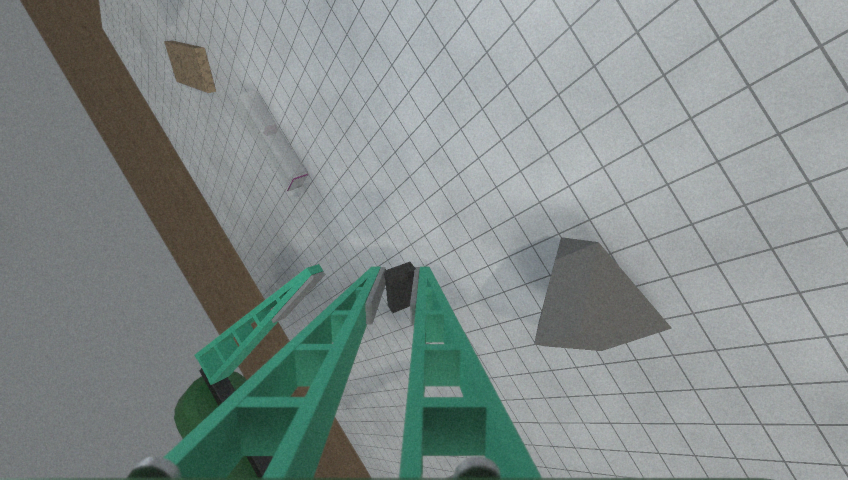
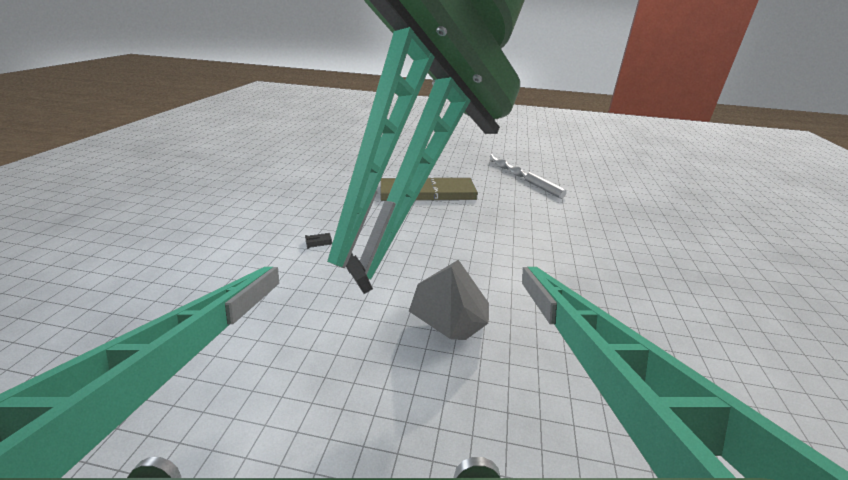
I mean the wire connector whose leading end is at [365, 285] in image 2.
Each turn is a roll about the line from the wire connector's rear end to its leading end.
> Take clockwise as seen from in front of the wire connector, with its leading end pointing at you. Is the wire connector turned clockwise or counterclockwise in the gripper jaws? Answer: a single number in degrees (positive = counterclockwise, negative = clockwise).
-29.5
